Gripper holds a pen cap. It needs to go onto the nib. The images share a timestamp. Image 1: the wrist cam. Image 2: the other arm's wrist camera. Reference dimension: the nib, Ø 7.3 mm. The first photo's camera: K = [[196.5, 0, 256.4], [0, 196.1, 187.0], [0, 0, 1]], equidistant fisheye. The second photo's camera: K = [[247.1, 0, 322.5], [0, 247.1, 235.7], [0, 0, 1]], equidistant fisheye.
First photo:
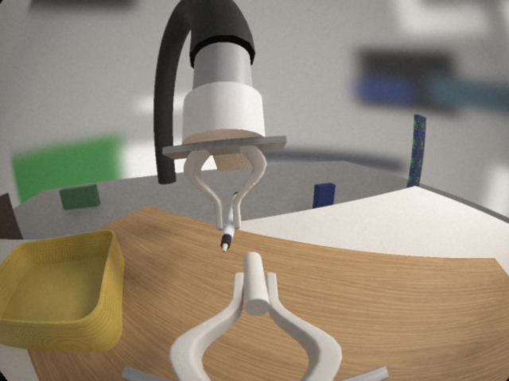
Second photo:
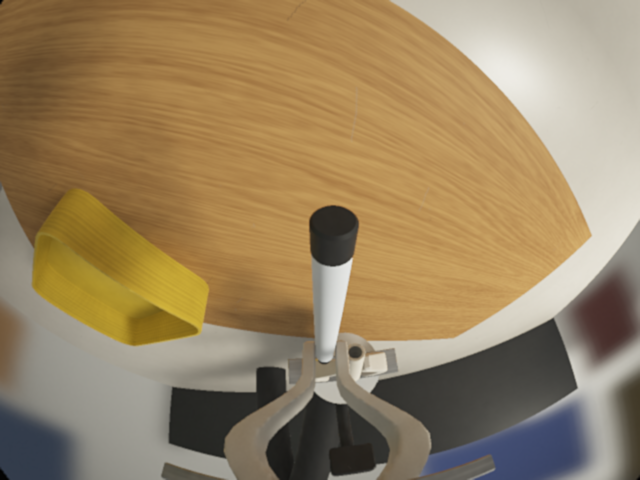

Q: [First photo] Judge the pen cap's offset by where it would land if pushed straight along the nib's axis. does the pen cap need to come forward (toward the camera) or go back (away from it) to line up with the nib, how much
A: forward, 1.5 mm

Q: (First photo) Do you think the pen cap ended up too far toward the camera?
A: No

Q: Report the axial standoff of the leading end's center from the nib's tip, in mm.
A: 2.6 mm

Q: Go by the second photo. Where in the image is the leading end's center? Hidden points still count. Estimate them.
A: (355, 352)

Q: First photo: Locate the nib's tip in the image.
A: (223, 251)

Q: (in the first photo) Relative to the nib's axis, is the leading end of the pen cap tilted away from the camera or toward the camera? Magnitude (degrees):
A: Away, 8°

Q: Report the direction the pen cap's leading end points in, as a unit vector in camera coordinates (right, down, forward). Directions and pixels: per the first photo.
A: [-0.07, -0.17, 0.98]

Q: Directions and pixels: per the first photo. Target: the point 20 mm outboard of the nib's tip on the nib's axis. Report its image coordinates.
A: (219, 271)

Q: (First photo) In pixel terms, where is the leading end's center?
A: (252, 259)

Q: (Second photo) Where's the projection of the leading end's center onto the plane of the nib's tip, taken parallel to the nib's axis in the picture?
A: (355, 351)

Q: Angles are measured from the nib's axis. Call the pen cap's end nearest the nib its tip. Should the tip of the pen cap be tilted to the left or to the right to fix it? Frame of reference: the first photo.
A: The tip should be tilted to the right.

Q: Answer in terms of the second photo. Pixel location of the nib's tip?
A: (323, 361)

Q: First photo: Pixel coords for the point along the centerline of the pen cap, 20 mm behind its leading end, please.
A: (253, 277)

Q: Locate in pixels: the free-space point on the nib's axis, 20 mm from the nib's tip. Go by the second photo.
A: (323, 368)

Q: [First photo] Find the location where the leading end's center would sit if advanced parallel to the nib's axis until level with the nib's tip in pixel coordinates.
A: (252, 256)

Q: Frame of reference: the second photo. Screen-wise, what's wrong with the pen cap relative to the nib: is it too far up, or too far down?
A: It's too far up on the screen.

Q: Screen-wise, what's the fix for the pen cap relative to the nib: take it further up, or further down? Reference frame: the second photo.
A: Take it further down on the screen.

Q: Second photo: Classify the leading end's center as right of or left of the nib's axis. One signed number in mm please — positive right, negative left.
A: +17.8

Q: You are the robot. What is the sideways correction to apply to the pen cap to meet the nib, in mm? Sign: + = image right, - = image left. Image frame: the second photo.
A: -17.8 mm
